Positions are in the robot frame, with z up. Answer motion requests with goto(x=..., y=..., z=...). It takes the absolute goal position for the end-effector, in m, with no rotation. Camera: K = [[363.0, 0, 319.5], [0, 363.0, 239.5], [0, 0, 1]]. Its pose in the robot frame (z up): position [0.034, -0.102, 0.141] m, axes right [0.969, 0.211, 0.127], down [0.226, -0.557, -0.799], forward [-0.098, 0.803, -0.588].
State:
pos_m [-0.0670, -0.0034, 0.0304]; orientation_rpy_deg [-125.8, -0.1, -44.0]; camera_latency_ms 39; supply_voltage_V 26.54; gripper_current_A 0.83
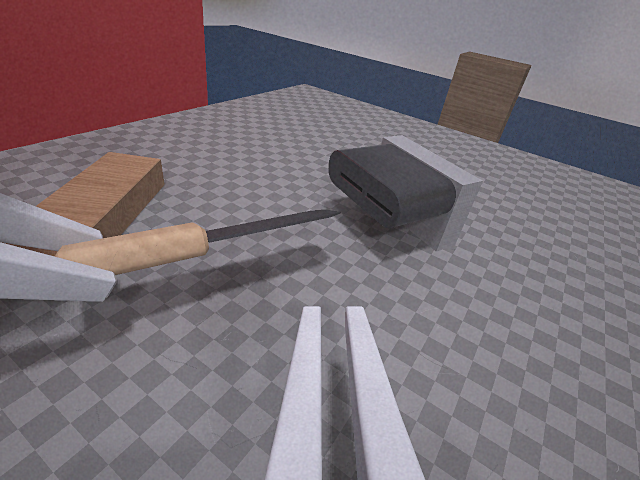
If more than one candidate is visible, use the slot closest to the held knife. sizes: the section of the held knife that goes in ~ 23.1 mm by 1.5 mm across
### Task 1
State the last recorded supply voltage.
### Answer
26.54 V

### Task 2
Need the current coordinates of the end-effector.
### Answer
[-0.0670, -0.0034, 0.0304]

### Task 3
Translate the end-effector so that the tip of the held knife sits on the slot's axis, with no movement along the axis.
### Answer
goto(x=-0.0637, y=-0.0068, z=0.0320)
